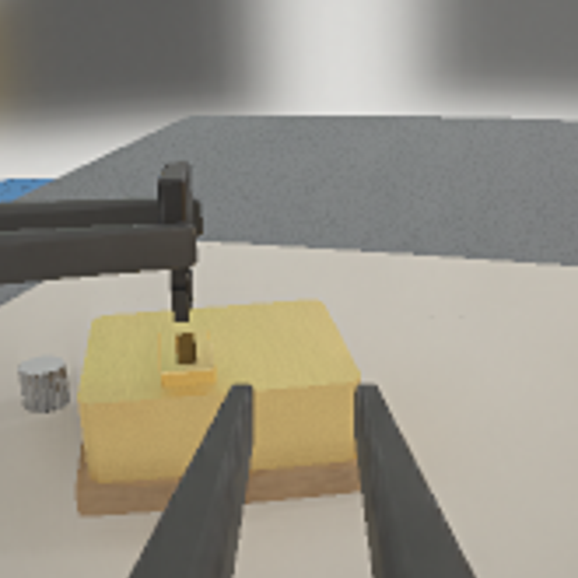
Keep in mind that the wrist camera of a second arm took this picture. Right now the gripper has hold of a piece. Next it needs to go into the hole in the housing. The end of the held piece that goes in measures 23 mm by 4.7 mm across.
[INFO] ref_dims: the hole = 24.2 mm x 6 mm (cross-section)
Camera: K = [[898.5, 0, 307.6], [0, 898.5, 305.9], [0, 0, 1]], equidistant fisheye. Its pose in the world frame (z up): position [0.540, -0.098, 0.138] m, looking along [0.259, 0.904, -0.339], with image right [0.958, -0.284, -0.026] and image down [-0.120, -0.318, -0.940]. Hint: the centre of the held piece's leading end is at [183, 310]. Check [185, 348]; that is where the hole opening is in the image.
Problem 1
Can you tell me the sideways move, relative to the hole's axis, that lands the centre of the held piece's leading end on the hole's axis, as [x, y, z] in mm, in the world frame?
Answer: [-1.2, -6.6, 0.0]
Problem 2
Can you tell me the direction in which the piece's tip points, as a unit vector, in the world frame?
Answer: [0.00, 0.00, -1.00]
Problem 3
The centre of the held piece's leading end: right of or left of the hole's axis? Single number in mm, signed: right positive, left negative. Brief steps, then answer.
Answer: Tip at [183, 310], hole at [185, 348]
Gap along the axis ≈ 9.5 mm
Pushed straight in, it lands at [186, 339]
Its miss has a component of 1.1 px right
Scale that way ≈ 3.34 px/mm
Offset = 1.1 / 3.34 = 0.3 mm
=> 0.3
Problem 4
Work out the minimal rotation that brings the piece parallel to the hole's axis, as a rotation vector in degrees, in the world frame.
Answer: [0, 0, 0]
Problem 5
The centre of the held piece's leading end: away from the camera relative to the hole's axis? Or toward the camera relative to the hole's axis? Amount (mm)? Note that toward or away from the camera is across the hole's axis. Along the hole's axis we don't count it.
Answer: Can't tell exactly from this view: probably between 2.0 mm away and 14.0 mm away. A closer look or another angle would help.
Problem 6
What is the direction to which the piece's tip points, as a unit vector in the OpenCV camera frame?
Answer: [0.03, 0.94, 0.34]
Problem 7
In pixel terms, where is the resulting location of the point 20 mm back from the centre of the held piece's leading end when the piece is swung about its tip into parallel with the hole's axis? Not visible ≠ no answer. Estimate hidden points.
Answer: [179, 245]
